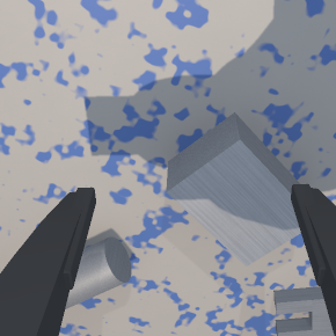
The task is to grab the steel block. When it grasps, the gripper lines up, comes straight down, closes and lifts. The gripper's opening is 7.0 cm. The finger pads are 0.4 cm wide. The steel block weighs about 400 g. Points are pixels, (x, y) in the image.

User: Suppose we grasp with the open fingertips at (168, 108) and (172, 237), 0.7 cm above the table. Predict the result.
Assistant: It slips out as the fingers close.
